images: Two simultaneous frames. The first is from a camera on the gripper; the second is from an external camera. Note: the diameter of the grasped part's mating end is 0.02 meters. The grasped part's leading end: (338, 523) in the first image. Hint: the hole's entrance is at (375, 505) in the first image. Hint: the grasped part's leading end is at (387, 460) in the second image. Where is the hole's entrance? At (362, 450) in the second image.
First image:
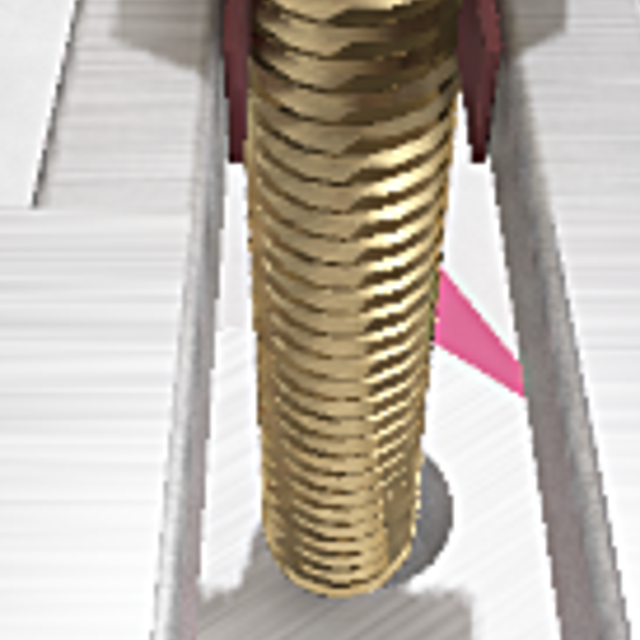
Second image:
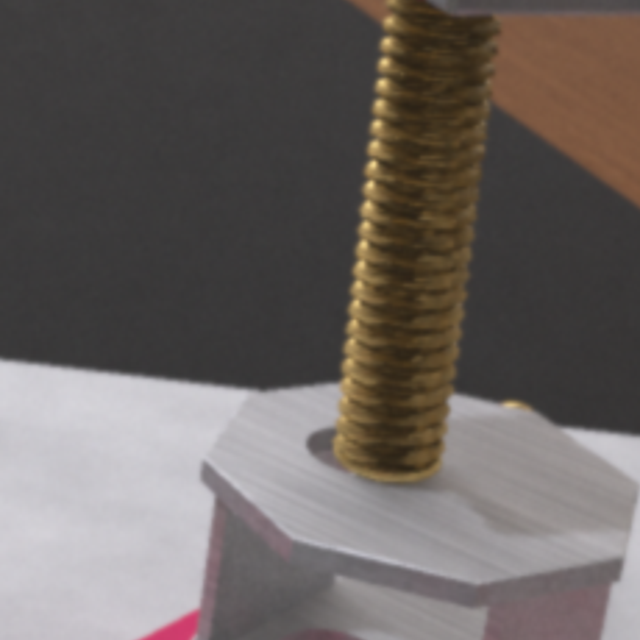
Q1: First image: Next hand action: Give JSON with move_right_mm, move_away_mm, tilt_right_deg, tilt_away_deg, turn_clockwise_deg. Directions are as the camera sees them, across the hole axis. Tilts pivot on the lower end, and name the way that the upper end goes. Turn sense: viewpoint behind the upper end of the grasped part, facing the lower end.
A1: {"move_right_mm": 4.7, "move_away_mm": 2.9, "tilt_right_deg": 0, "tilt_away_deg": -2, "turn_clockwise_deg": 0}
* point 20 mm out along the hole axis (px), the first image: (380, 427)
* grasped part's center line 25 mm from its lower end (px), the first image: (341, 417)
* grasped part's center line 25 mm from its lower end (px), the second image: (403, 330)
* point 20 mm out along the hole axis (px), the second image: (379, 348)
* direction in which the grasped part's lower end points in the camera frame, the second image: [-0.09, 0.95, 0.30]
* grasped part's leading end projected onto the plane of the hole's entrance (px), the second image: (386, 462)
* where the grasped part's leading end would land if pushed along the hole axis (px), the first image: (338, 525)
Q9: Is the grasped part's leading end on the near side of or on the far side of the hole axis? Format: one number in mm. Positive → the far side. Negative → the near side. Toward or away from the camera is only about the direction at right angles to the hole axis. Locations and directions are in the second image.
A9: -3.1
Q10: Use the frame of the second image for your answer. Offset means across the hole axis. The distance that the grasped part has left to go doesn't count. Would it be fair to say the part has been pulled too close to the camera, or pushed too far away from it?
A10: pulled
